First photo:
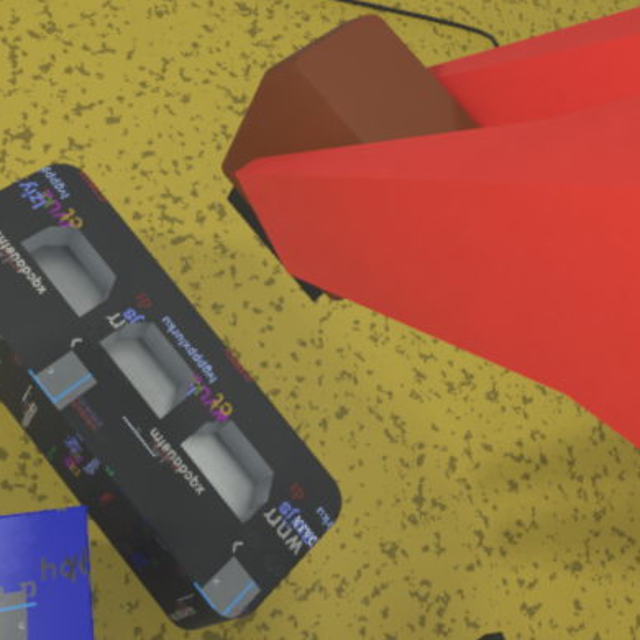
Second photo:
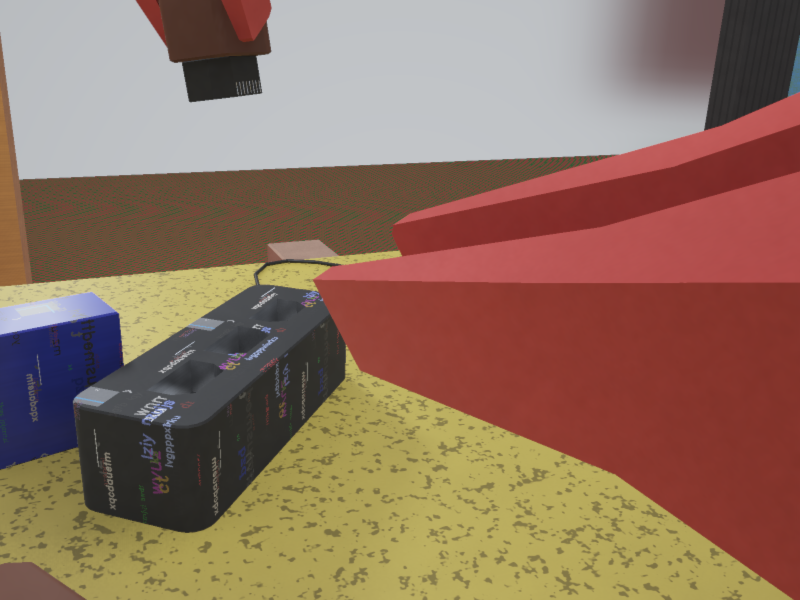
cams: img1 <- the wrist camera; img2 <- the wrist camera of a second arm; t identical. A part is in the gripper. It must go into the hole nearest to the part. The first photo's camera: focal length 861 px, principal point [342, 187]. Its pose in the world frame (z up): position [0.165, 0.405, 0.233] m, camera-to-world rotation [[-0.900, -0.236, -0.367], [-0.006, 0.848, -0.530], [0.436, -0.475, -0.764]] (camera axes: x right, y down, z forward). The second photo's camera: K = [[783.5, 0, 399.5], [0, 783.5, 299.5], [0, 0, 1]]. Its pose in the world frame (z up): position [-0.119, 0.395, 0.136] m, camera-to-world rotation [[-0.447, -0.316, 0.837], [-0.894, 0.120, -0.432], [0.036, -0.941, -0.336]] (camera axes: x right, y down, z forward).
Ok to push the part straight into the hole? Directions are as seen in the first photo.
Not yet. Swing the part's back end 7 degrees to the right and 6 degrees toward the top of the picture, pivoting on its tip. Shift the part 4.2 mm to the left and 1.5 mm toward the top of the picture. Then guide it straight in.
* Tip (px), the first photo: [297, 229]
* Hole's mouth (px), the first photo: [151, 363]
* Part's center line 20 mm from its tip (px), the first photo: [333, 181]
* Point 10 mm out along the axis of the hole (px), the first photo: [163, 349]
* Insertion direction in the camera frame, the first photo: [-0.44, 0.47, 0.76]
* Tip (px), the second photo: [229, 97]
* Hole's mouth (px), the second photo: [239, 340]
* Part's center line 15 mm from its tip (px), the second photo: [220, 44]
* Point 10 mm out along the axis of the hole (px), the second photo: [238, 312]
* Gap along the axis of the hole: 79.6 mm
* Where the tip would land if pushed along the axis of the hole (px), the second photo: [238, 346]
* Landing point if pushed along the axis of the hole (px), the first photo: [168, 372]
